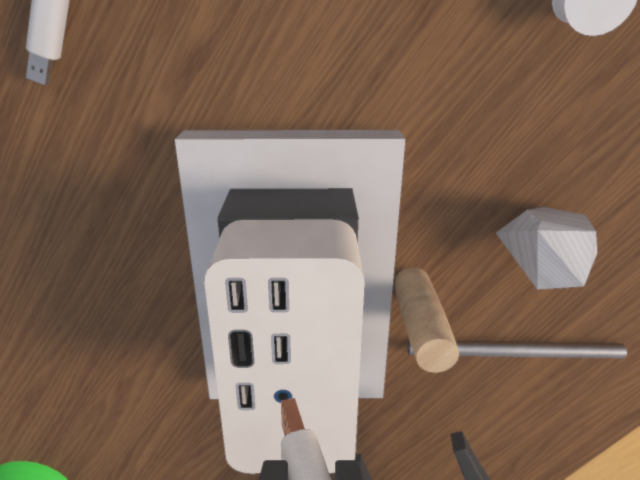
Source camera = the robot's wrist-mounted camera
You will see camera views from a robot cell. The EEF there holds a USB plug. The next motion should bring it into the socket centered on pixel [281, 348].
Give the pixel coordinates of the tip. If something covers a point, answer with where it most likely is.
(288, 411)
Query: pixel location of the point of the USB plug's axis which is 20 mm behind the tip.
(305, 469)
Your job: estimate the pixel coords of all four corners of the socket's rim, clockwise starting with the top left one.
(273, 335), (287, 335), (288, 361), (275, 361)
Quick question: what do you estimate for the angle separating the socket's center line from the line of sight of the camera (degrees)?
39.5°
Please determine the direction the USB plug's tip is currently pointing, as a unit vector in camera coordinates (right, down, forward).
[-0.28, -0.52, 0.81]
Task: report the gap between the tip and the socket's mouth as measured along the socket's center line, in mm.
35.8 mm
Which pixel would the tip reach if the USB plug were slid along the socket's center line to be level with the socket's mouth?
(292, 338)
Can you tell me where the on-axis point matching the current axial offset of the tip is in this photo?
(274, 423)
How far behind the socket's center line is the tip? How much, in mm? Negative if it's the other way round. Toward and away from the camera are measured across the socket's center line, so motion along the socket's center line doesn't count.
-5.2
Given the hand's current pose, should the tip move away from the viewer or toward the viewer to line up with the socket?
away
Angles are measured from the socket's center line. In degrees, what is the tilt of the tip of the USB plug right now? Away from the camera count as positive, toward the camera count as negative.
-4.2°
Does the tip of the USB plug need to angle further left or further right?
Further right
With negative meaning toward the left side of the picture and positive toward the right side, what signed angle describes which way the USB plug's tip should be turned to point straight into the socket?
+16.6°
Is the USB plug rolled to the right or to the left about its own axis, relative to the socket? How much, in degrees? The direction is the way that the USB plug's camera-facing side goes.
0.0°
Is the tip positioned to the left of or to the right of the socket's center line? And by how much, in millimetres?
right, 4.0 mm
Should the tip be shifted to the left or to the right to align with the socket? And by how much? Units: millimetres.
left, 4.0 mm
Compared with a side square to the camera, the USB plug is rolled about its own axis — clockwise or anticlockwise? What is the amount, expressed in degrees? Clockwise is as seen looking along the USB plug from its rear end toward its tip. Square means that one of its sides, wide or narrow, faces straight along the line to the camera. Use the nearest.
clockwise, 9.7°
